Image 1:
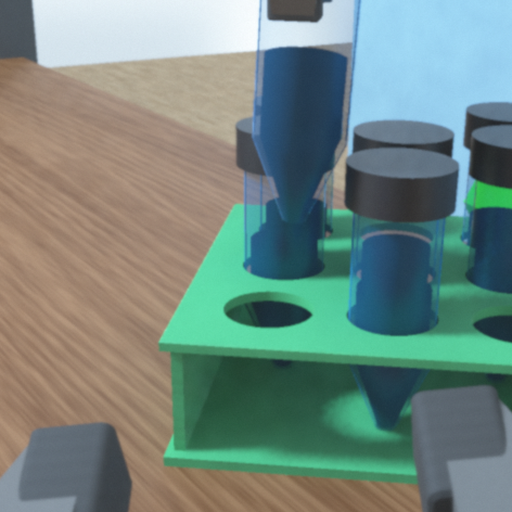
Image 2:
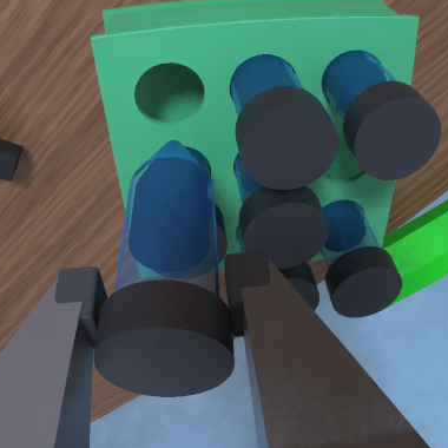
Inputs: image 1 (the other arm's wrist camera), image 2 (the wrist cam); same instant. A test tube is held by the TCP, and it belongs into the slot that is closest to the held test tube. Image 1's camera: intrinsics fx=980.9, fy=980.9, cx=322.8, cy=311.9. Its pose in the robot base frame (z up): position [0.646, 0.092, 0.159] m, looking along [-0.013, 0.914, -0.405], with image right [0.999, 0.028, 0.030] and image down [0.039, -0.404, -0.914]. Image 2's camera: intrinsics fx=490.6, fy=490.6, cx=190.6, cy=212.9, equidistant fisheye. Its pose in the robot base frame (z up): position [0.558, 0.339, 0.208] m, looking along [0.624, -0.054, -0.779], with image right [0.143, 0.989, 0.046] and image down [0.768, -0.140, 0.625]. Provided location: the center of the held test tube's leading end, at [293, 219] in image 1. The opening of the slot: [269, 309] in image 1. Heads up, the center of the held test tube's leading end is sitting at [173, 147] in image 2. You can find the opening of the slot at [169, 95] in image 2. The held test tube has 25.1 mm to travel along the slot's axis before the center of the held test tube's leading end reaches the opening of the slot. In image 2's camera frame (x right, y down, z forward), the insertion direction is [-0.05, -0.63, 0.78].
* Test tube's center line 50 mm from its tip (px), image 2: [167, 273]
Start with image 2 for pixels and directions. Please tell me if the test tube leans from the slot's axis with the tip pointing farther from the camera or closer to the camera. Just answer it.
Closer
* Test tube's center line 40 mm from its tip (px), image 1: [305, 60]
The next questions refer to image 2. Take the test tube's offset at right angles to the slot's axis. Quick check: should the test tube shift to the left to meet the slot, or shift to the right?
It should shift to the left.
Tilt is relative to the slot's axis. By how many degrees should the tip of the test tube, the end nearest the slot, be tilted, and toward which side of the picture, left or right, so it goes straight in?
3° to the left
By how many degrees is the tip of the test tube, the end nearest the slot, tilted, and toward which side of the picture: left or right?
3° to the right
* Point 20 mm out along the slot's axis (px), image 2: [170, 122]
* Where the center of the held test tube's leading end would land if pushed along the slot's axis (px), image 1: [292, 310]
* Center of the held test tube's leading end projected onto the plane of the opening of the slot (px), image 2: [172, 110]
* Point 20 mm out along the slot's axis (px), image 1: [269, 237]
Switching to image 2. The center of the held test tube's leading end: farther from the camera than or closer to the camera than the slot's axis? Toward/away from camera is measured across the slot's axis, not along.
Farther
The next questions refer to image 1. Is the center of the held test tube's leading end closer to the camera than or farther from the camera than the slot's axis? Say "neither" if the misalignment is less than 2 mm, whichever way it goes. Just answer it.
neither
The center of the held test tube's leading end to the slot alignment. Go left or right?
Left
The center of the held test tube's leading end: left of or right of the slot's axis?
Right
